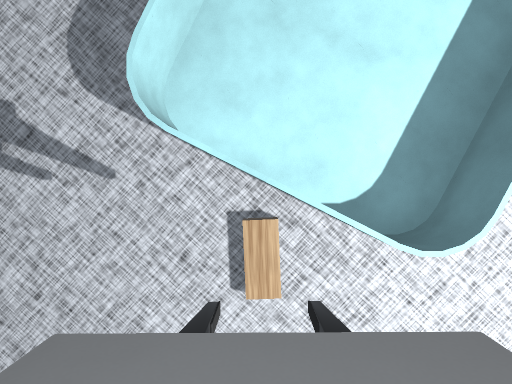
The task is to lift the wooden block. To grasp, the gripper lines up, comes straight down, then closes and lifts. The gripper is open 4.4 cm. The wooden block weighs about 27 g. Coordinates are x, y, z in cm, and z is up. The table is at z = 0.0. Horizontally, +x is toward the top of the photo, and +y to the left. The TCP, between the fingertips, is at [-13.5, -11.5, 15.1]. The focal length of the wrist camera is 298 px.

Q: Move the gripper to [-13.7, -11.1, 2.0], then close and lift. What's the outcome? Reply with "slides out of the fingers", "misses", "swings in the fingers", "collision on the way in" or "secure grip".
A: misses

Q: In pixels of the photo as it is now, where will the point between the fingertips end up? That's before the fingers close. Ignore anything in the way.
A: [259, 251]
